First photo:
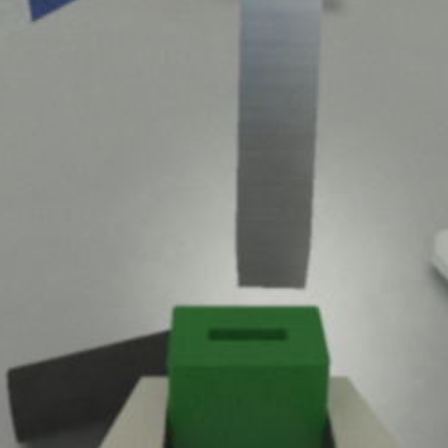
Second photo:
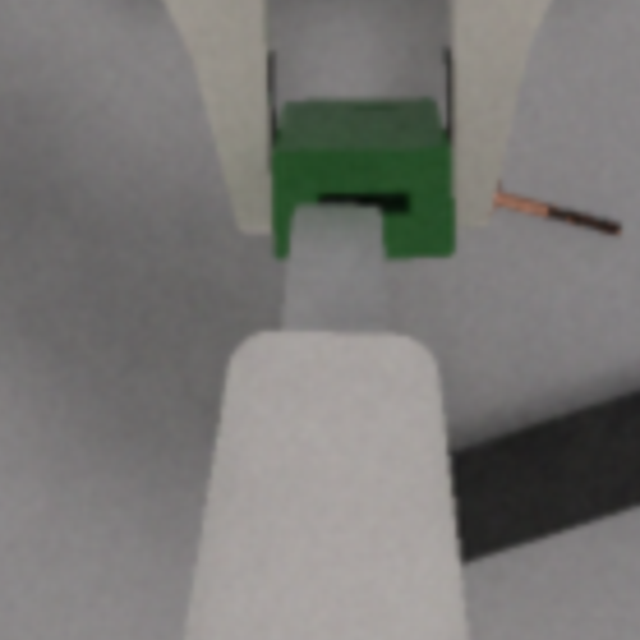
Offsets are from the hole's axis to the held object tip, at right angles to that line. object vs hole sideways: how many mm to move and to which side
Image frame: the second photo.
3.8 mm, right

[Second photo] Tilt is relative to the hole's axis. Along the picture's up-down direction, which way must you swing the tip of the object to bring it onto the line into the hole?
Downward

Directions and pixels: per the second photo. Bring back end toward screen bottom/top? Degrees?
Toward screen top, 6°

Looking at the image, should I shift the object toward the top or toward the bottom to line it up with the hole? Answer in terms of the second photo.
Shift it toward the bottom of the image.

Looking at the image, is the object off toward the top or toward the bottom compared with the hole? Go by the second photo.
It's off toward the top of the image.

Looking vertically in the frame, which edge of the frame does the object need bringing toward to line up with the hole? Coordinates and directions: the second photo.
The bottom edge
